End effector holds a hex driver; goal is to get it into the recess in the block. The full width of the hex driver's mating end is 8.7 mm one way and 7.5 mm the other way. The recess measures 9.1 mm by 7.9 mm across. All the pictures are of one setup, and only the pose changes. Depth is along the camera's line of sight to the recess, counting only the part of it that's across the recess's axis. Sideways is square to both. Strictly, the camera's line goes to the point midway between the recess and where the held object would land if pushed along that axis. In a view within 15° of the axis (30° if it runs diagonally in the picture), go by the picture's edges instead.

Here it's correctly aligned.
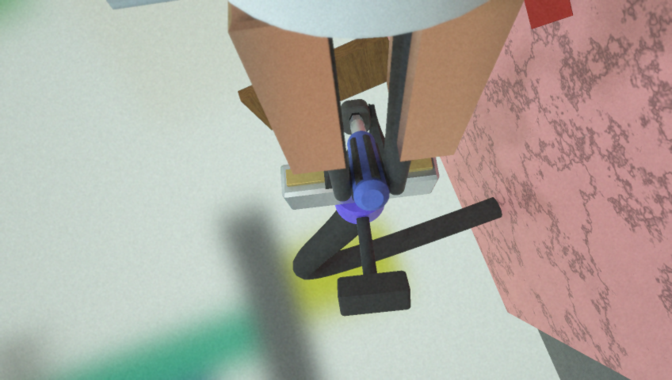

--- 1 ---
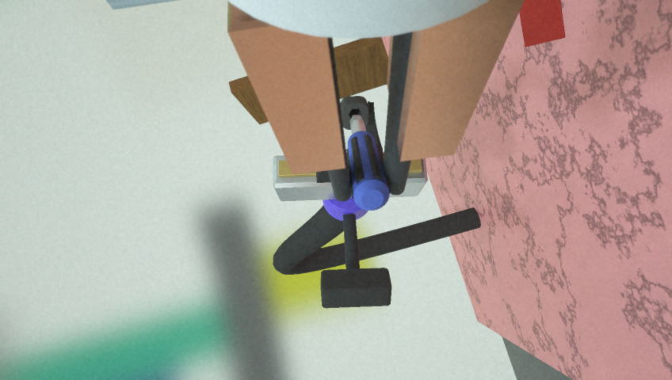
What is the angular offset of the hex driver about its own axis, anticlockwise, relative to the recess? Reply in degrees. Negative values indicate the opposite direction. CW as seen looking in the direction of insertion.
0
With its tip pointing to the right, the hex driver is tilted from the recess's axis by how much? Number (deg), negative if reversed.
0
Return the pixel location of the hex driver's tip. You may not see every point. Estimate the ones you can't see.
(356, 120)
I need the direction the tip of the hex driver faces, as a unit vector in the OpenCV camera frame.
[-0.02, -0.52, 0.85]
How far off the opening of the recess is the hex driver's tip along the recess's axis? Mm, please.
11.2 mm

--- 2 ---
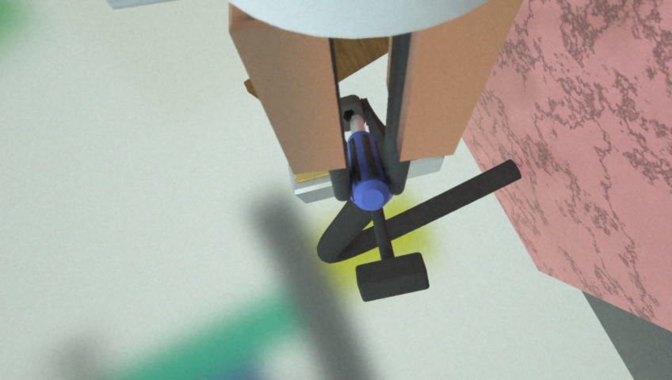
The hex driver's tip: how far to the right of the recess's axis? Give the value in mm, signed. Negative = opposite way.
3.5
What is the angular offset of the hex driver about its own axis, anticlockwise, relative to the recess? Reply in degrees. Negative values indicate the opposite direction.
-1
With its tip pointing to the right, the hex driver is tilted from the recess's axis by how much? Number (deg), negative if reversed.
0
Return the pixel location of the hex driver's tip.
(356, 120)
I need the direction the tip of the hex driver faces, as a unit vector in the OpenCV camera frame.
[-0.02, -0.52, 0.85]
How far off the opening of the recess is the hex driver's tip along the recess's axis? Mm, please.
7.7 mm

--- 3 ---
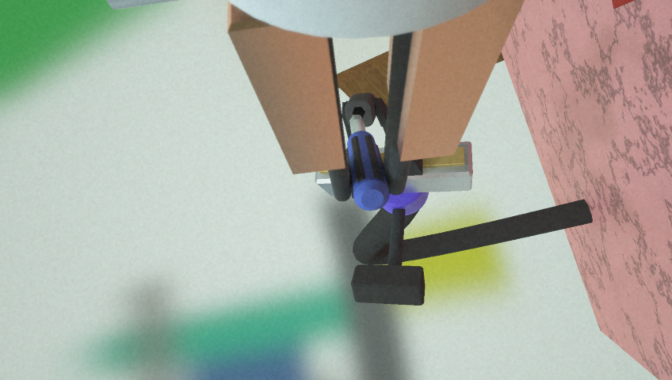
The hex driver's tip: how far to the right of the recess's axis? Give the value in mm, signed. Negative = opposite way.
0.9
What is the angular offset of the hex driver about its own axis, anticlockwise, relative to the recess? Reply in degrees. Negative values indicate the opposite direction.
-12
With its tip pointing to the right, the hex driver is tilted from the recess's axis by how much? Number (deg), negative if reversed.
-13
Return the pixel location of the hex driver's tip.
(356, 120)
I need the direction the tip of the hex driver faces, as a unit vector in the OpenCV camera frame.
[-0.02, -0.52, 0.85]
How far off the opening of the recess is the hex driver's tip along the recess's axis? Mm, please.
10.2 mm

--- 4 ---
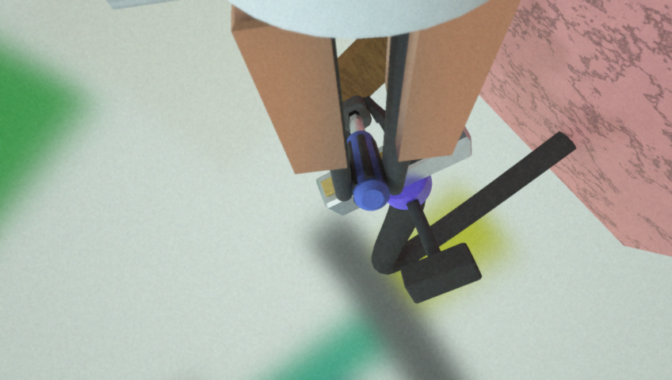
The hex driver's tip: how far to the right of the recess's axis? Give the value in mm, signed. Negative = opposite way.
0.0
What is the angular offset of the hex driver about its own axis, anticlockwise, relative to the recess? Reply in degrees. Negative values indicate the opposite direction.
0
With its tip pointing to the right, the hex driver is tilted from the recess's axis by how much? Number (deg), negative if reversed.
0
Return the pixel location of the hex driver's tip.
(355, 119)
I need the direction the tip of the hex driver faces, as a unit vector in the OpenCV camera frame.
[-0.03, -0.52, 0.85]
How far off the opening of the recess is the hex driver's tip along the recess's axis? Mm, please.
6.4 mm
